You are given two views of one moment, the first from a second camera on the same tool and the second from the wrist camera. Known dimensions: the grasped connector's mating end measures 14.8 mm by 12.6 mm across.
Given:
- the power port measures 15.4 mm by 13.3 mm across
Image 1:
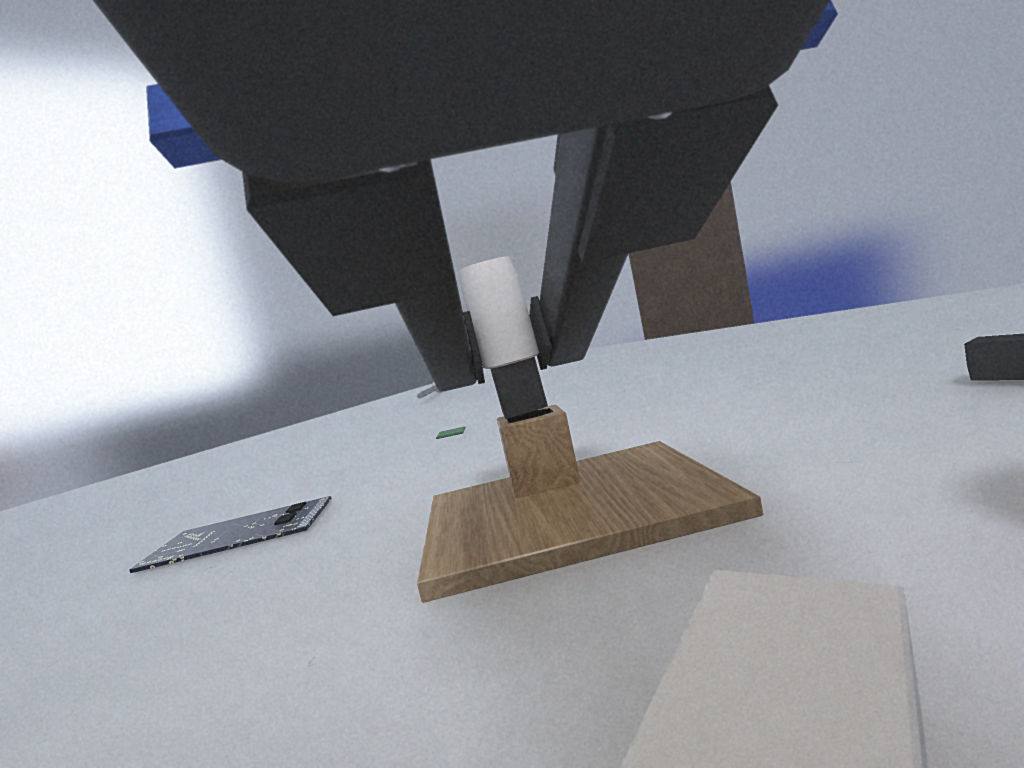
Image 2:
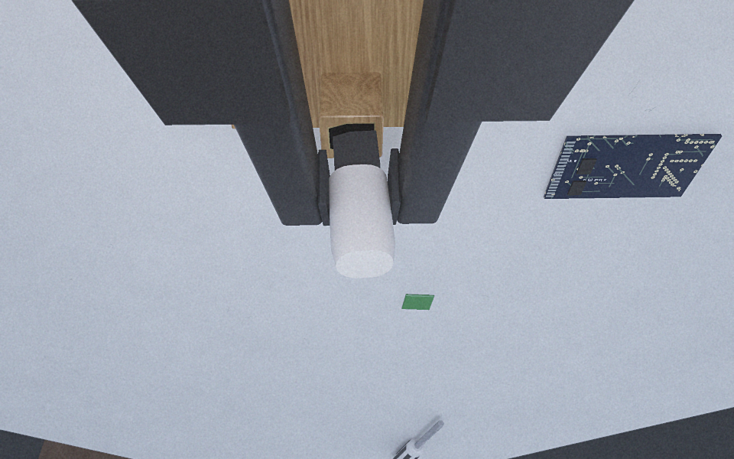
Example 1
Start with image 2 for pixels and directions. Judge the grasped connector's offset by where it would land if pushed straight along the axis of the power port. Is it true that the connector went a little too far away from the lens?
Yes
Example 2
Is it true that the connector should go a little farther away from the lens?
No
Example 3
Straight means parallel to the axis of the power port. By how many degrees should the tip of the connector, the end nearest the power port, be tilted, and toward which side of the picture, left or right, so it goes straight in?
3° to the right
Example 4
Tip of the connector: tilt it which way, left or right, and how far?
3° to the right
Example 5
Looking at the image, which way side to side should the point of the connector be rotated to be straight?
Right
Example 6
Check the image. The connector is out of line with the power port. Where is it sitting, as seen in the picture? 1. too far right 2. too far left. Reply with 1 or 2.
1
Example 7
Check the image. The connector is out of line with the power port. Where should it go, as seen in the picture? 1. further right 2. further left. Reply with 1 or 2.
2
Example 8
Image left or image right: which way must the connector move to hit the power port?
Image left
